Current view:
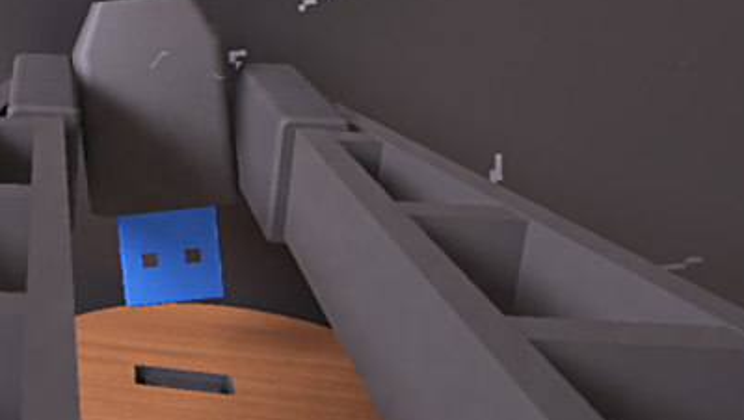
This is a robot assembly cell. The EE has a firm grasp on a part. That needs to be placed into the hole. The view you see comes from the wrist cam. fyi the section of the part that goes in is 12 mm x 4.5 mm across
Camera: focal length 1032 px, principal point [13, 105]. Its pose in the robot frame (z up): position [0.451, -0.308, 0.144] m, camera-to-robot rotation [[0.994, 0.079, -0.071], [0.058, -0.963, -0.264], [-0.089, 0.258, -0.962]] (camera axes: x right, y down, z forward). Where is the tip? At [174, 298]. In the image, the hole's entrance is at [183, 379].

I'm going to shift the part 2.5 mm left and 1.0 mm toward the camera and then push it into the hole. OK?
Not yet. That move goes the wrong way. Swing the part's rear end 13° right and 9° toward the camera, pivoting on its tip. Twist it 2° clockwise, as seen from its rear end. Shift the part 2.5 mm right and 1.0 mm toward the camera. Then guide it straight in.
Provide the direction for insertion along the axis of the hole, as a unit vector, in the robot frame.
[-0.02, -1.00, 0.00]
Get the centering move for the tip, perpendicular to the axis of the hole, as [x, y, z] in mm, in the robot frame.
[2.4, 0.0, 1.3]
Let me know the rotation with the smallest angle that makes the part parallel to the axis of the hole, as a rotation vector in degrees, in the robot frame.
[10, 0, -12]
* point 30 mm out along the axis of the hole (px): [214, 156]
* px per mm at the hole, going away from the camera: 3.9
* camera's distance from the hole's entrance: 13.7 cm
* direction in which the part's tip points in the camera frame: [0.12, 0.99, 0.07]
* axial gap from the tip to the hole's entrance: 10.4 mm
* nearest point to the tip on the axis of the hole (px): [193, 305]
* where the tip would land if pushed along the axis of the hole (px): [164, 372]
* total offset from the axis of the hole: 2.7 mm
